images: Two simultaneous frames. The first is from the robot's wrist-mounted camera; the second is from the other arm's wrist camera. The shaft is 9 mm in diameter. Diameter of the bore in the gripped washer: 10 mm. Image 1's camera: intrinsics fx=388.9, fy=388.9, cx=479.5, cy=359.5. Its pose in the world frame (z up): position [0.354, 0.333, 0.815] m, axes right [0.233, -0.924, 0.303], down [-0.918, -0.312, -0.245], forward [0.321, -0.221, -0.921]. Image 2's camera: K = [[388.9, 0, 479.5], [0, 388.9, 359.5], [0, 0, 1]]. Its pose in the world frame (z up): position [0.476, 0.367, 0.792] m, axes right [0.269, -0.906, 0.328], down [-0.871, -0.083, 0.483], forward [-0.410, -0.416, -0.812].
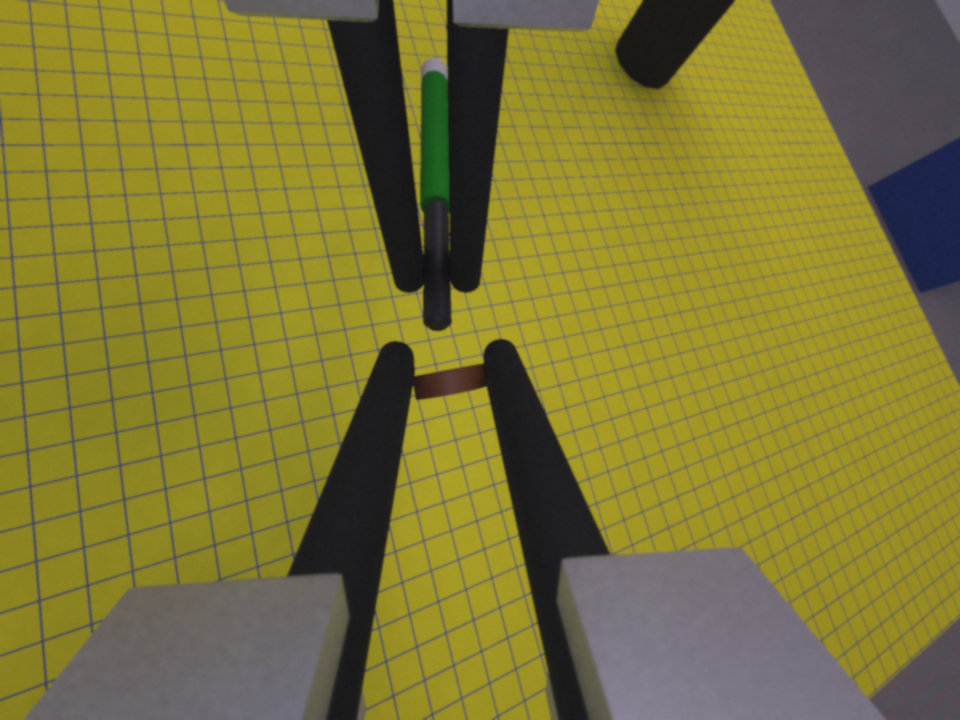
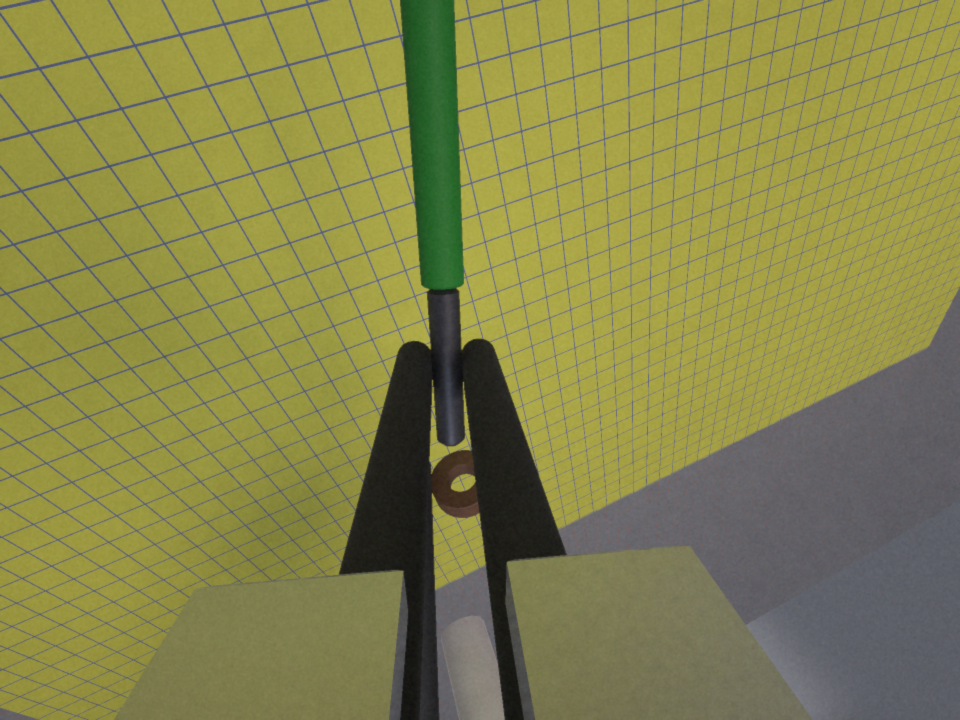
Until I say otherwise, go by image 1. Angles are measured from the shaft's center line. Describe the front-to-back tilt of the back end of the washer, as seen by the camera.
Leaning away from the camera

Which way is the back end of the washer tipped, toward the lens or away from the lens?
Away from the lens

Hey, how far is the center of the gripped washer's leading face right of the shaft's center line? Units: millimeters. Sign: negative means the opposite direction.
3

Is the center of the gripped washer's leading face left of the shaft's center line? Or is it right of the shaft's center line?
right

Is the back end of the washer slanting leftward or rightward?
It slants rightward.

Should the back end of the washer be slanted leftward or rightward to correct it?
It should be slanted leftward.

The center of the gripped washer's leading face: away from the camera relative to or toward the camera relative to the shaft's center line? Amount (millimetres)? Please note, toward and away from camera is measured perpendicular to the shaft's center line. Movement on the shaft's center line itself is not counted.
0 mm

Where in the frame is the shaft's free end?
(437, 326)

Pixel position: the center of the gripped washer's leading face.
(447, 369)

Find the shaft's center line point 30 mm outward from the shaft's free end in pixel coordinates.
(438, 420)

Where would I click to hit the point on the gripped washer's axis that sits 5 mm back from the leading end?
(450, 386)

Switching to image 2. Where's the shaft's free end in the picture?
(451, 441)

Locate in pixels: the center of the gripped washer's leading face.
(461, 477)

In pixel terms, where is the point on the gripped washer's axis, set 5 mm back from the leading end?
(464, 484)

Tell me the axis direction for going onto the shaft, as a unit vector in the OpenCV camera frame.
[-0.02, -0.93, -0.36]

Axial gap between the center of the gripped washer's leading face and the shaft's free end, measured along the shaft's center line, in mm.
14 mm

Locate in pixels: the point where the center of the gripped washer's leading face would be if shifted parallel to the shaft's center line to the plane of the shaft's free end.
(459, 440)

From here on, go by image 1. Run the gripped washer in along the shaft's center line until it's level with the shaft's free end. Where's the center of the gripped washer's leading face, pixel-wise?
(446, 327)

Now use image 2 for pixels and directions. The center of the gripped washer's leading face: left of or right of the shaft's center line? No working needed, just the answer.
right

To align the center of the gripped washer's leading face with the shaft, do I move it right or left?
left
